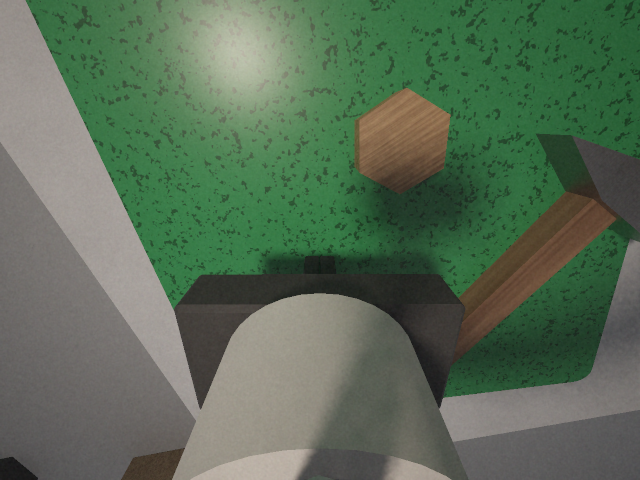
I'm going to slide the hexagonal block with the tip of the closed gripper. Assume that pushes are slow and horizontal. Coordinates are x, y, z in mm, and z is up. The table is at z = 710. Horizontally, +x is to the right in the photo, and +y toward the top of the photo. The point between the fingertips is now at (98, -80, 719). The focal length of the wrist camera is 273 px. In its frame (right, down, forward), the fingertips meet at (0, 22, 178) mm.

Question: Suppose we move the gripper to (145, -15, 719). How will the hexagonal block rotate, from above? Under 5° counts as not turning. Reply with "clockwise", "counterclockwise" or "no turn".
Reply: counterclockwise

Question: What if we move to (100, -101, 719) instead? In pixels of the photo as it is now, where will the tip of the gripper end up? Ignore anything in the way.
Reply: (323, 299)
